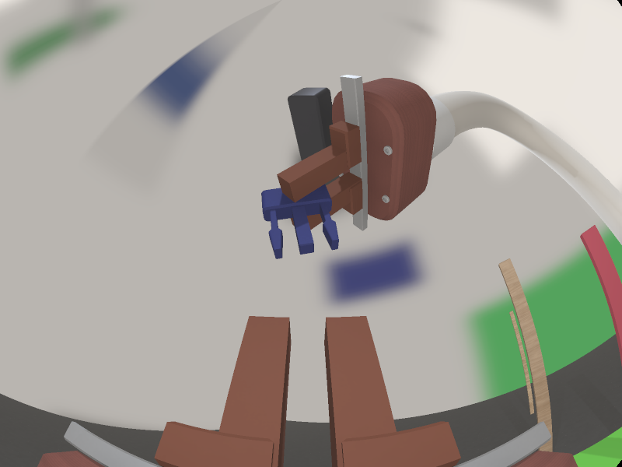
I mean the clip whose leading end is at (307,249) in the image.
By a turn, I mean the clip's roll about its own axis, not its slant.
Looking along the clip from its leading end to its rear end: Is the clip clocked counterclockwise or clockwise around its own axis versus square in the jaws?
Clockwise
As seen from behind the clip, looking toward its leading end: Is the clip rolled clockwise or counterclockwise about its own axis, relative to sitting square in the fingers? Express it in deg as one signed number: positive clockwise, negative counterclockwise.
-8
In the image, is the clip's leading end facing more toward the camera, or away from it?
Toward
